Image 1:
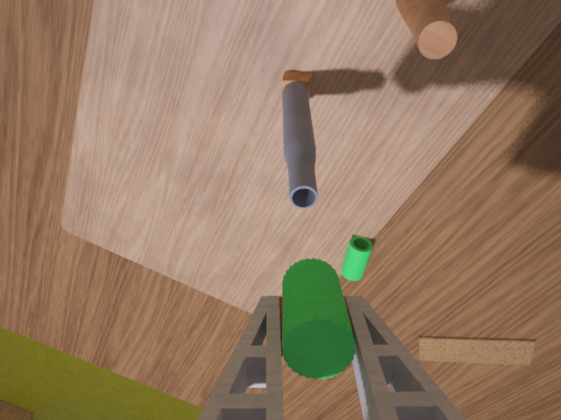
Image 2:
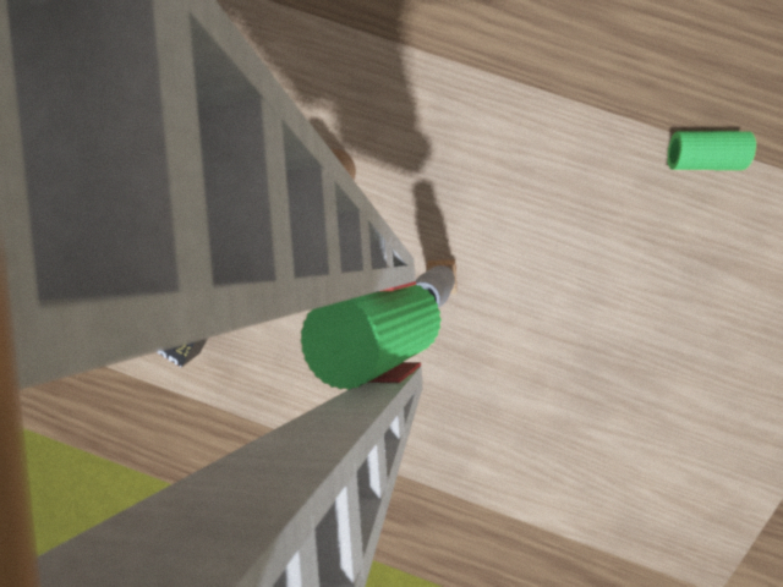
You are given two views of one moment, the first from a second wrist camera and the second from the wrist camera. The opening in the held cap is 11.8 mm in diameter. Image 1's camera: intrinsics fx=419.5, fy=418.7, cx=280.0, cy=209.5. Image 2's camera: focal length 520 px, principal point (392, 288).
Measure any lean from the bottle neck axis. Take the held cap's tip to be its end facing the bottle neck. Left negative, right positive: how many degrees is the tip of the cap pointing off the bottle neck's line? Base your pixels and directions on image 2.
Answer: 17°
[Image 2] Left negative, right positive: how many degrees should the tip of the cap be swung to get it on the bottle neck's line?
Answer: -17°
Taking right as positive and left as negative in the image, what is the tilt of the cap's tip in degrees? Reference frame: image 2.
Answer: 17°
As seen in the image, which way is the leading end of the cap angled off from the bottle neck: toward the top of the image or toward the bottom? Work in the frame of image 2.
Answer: top
